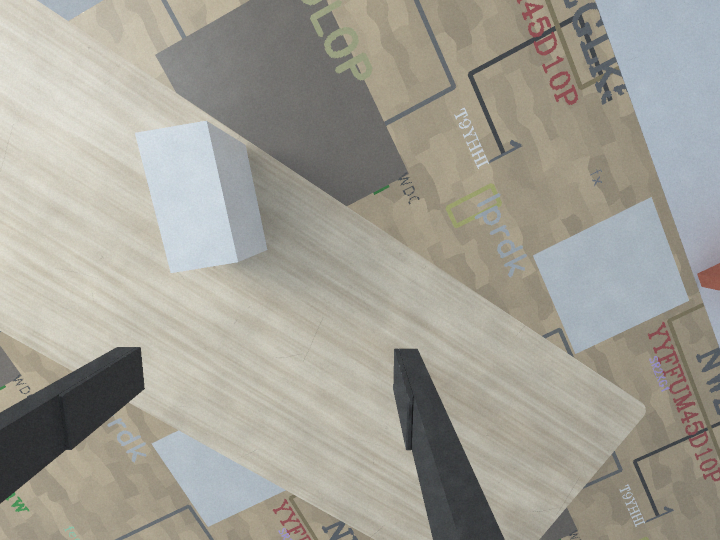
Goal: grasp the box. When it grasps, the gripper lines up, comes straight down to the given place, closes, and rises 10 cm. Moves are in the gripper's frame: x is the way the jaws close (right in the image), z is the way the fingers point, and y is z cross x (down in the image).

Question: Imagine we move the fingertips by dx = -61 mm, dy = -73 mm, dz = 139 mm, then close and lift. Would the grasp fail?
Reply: No
